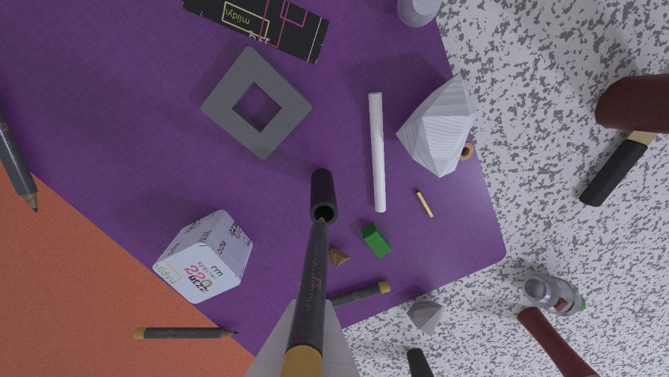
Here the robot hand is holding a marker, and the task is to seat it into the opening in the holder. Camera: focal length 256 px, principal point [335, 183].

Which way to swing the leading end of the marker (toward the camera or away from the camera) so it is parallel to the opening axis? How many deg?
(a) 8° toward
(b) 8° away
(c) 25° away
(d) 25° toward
a
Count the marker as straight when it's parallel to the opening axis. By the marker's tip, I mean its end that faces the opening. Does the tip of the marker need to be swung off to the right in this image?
No.
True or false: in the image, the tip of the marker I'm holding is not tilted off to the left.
True
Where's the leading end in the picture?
[321, 216]
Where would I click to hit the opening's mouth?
[324, 214]
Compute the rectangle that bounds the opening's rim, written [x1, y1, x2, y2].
[314, 205, 334, 222]
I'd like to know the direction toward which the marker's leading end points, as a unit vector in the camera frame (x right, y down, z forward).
[0.01, -0.30, 0.95]
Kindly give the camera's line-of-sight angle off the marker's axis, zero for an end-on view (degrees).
25°
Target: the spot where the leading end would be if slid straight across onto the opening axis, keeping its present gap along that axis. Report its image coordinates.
[324, 216]
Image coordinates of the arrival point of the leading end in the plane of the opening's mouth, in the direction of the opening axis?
[321, 214]
